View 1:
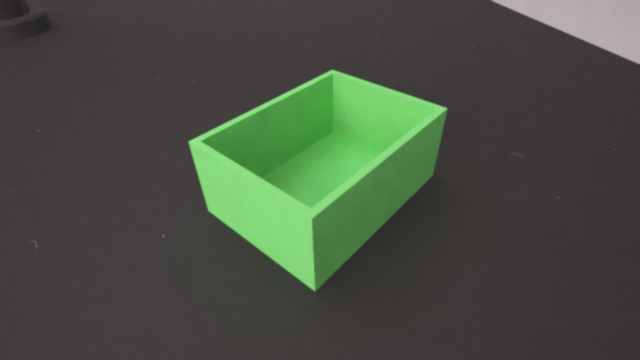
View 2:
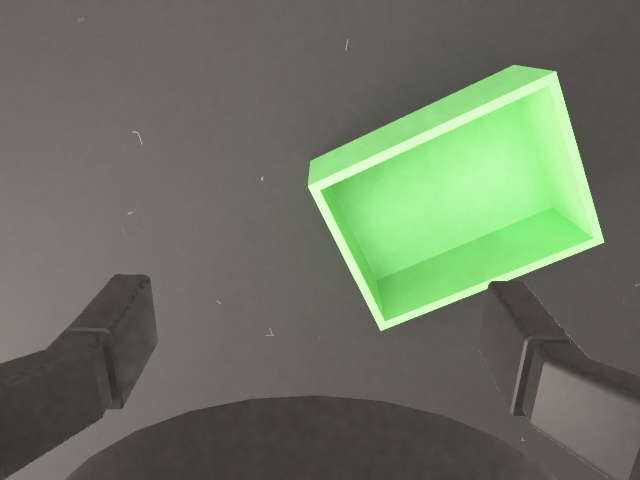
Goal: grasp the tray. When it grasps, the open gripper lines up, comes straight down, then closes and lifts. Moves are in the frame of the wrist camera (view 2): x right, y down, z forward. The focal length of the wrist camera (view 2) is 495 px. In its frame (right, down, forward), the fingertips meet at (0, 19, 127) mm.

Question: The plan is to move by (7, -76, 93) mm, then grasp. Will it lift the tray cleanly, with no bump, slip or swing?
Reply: No
